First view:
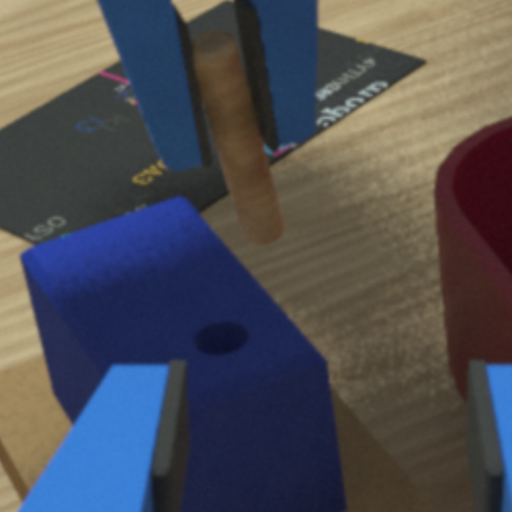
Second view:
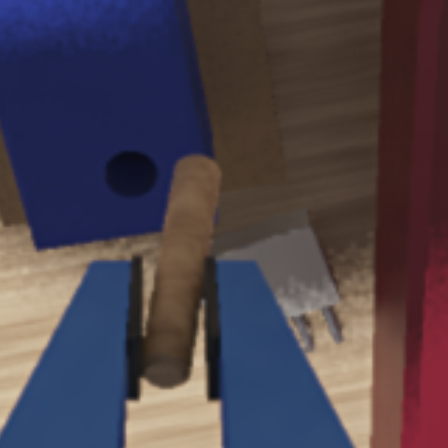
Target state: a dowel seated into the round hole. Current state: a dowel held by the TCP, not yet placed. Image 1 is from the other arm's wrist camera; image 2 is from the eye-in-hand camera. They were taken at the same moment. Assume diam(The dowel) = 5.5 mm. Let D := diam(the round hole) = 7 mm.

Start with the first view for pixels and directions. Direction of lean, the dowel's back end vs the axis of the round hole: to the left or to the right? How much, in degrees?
5° left

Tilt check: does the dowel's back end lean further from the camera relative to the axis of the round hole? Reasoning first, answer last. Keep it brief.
If it were straight, the dowel would be seen about 58° from end-on
It's seen about 44° from end-on
Its back end leans 58 - 44 = 14° nearer to the camera, so its tip points further from the camera
So: No

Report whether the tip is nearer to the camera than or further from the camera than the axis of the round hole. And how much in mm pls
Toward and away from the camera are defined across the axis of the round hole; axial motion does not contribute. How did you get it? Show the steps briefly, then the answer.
The first view: tip at (264, 233), round hole at (221, 338)
The second view: tip at (198, 168), round hole at (131, 174)
Let g be the gap along the axis, d the offset away from the first view's camera, and s the offset to the right in the first view
s ≈ 7.4 mm
In the first view it looks 12.0 mm out along the axis: 0.81 g + 0.58 d - 0.01 s = 12.0
In the second view it looks -1.2 mm out along the axis: 0.5 g - 0.86 d + 0.07 s = -1.2
Solving: g = 9.5 mm, d = 7.5 mm
So: 7.5 mm further
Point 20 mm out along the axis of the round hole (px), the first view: (197, 202)
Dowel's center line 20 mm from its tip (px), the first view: (232, 118)
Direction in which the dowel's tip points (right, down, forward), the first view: [0.16, 0.65, 0.74]
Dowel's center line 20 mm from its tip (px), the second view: (177, 290)
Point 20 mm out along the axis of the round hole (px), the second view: (126, 260)
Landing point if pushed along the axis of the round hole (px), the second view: (197, 131)
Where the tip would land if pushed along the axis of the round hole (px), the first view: (274, 295)

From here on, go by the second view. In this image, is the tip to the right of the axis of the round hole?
Yes

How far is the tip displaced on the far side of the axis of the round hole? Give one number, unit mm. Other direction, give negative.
-6.4

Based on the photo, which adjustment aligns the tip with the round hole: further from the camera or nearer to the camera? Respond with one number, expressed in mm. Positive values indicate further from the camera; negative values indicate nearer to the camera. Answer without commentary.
6.4
